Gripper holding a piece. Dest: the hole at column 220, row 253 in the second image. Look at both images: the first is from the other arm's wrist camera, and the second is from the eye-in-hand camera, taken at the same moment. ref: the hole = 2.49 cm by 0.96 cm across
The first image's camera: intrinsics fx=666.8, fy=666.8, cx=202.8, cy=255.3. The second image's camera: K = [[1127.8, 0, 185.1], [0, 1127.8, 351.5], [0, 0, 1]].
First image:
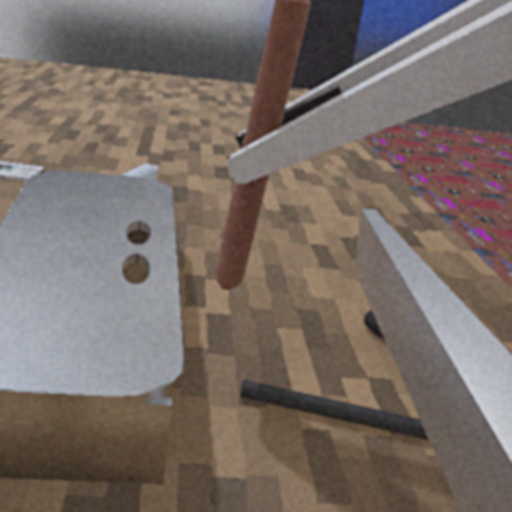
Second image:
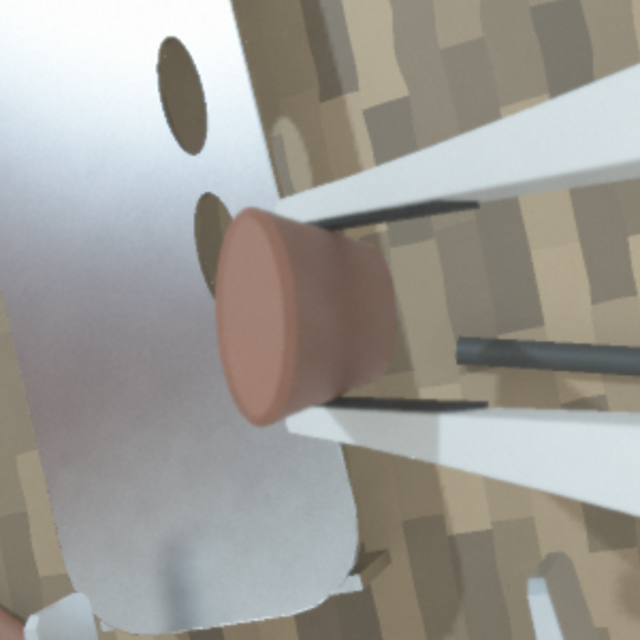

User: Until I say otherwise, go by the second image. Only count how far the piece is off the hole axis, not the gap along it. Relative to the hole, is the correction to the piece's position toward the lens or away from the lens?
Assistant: Away from the lens
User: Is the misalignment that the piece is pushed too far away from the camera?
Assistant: No
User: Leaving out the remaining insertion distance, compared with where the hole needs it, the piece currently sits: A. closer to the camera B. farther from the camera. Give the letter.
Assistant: A
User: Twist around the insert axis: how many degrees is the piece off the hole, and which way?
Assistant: 11°, clockwise
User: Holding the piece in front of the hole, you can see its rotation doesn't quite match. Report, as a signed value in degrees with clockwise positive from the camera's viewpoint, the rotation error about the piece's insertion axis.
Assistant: +11 degrees
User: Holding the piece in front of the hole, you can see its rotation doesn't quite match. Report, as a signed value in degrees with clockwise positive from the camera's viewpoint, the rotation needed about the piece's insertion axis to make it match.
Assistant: -11 degrees
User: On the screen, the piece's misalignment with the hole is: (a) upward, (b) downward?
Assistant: (b) downward
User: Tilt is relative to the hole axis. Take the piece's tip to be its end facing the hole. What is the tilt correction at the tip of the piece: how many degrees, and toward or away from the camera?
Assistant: 5° toward the camera
